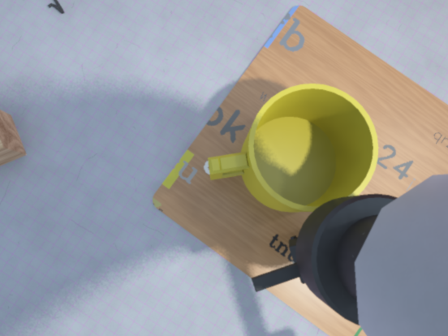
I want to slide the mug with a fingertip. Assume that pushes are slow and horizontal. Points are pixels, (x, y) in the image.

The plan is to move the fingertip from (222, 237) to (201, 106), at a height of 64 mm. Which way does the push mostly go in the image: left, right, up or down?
up

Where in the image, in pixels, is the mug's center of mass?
(290, 158)

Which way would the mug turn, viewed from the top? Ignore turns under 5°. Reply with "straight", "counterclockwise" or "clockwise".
clockwise
